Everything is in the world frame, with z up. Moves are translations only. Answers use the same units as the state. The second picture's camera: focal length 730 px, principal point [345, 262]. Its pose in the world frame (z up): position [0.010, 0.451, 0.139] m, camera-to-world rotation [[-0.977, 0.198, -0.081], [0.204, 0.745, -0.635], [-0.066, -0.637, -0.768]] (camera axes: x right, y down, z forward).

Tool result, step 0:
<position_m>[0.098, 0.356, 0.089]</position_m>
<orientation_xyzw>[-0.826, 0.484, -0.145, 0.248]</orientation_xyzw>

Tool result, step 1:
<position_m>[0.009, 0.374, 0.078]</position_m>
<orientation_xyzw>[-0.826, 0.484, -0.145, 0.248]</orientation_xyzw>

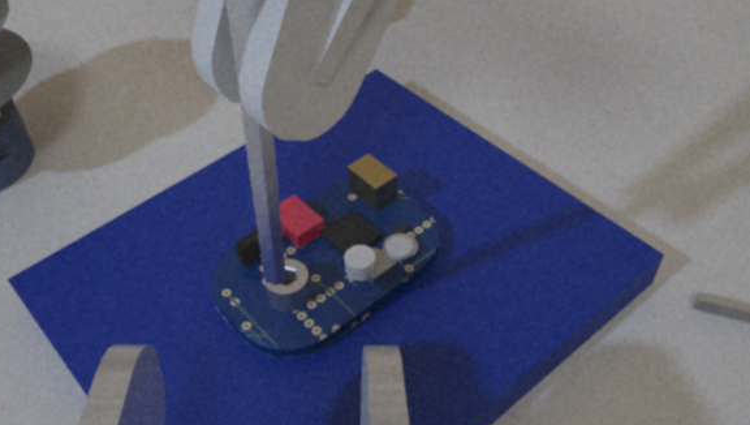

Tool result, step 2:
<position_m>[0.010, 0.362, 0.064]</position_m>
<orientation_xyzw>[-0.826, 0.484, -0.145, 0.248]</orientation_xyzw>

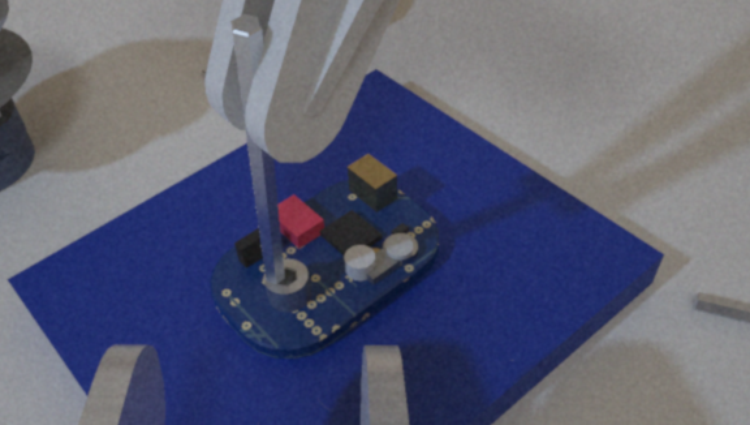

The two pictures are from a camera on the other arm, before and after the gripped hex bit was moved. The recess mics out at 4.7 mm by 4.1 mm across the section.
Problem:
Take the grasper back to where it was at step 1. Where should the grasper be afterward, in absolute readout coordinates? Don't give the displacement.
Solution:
[0.009, 0.374, 0.078]

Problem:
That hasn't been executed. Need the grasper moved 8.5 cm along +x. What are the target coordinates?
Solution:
[0.095, 0.362, 0.064]
